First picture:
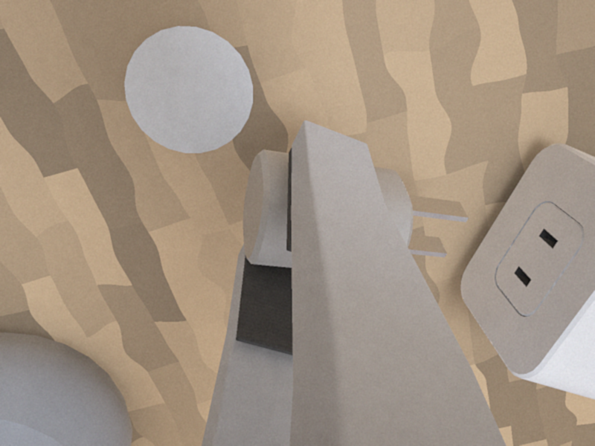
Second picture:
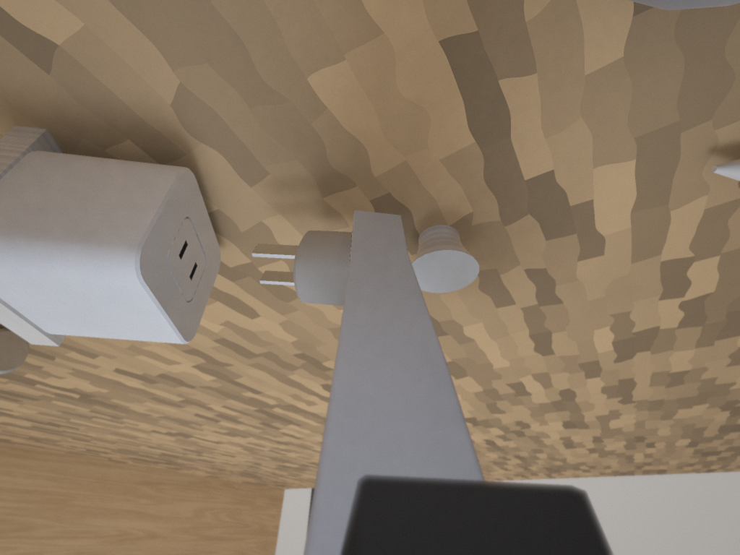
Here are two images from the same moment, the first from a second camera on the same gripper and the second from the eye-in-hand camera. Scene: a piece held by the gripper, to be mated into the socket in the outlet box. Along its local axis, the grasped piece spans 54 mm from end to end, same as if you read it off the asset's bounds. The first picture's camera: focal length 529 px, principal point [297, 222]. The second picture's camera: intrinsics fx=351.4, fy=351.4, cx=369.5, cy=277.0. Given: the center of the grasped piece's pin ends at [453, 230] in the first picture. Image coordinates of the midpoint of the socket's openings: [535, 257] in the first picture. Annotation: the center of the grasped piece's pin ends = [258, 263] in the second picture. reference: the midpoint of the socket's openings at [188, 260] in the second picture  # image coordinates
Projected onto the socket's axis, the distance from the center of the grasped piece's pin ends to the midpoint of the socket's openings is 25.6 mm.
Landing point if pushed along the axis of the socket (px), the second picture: [188, 257]
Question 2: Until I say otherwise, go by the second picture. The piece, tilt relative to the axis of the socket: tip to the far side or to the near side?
Far side
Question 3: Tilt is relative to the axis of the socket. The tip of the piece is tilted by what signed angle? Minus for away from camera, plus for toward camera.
-11°
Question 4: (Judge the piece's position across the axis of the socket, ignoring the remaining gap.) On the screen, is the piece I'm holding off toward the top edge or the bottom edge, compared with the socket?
top
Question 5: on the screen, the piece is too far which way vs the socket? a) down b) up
b
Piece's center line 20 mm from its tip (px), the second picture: [309, 266]
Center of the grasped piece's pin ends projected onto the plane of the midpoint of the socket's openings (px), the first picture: [531, 258]
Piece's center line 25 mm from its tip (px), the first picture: [365, 219]
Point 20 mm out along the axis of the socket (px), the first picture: [474, 235]
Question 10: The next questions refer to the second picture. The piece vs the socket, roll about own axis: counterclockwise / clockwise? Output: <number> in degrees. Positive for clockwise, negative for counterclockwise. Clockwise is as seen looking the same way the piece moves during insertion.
14
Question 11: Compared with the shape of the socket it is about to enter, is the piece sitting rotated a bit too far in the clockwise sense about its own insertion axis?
Yes
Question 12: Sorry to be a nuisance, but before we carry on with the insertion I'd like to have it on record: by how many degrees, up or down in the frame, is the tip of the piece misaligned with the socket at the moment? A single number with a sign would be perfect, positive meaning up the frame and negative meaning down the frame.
-2°
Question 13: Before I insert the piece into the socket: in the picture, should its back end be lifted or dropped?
Dropped
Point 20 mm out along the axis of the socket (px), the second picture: [243, 265]
